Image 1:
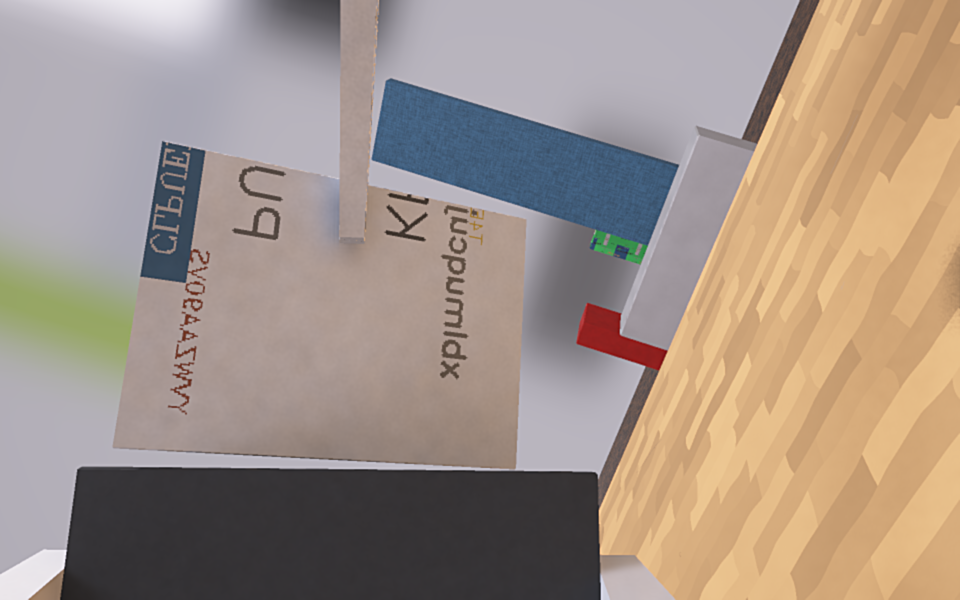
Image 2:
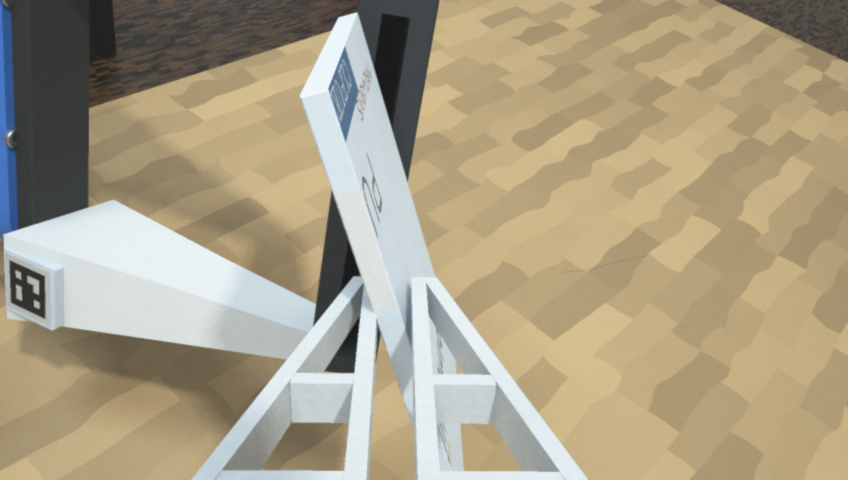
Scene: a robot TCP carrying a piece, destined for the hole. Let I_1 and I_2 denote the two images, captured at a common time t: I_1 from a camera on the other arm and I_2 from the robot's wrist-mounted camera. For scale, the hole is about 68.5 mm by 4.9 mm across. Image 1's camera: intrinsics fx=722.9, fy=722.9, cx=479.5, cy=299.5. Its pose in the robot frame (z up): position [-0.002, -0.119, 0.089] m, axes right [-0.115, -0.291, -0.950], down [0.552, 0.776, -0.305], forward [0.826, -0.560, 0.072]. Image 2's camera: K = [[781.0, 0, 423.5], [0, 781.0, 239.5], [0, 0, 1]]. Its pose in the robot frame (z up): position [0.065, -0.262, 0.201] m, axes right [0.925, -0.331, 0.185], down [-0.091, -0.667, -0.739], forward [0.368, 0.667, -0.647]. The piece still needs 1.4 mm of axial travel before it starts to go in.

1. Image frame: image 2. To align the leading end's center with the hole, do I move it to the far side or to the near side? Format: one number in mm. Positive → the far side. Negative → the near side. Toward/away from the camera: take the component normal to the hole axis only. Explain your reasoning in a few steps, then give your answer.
Image 2: leading end at (401, 194), hole at (367, 201)
Image 1: leading end at (334, 460), hole at (346, 469)
Let g be the gap along the axis, d the offset away from image 2's camera, and s the offset to the right in image 2
s ≈ 6.3 mm
In image 2 it looks -2.2 mm out along the axis: 0.36 g + 0.93 d - 0.06 s = -2.2
In image 1 it looks 1.5 mm out along the axis: 1.0 g = 1.5
Solving: g = 1.5 mm, d = -2.5 mm
Answer: 2.5

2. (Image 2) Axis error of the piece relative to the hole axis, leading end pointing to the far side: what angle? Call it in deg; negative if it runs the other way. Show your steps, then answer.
If it were straight, the piece would be seen about 20° from end-on
It's seen about 23° from end-on
Its back end leans 23 - 20 = 3° to the far side, so its leading end points to the near side
Answer: -3

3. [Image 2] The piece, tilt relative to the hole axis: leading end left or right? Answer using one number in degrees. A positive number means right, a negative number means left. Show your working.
Leading end at (401, 194)
30 mm back along its center line: (398, 270)
If it were straight, that would be at (401, 263)
The difference has a component of 2.0 px left
At about 6.67 px/mm, that's 2.0 / 6.67 = 0.3 mm
Its back end leans asin(0.3 / 30) = 1° that way, so its leading end points right
Answer: 1

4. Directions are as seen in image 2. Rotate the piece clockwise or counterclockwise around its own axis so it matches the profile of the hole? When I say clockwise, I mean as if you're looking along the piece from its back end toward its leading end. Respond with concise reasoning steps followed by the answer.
Across its leading end, its midline runs from (393, 196) to (410, 192)
Matched to the hole, that would run from (392, 192) to (410, 195)
So it's rolled about 25° counterclockwise
Answer: clockwise

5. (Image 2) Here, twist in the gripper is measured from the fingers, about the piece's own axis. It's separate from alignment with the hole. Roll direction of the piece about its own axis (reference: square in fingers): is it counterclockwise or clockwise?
counterclockwise
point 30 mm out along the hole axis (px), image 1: (355, 285)
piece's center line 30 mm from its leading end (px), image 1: (351, 285)
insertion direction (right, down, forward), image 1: [-0.01, 0.97, -0.23]
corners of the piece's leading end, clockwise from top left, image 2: (338, 17), (357, 12), (453, 339), (437, 343)
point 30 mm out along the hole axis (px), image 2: (358, 271)
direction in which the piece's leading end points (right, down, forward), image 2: [-0.01, -0.44, 0.90]
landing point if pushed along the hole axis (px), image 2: (401, 191)
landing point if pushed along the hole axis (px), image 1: (334, 468)

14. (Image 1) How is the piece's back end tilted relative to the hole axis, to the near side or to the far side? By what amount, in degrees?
near side, 1°
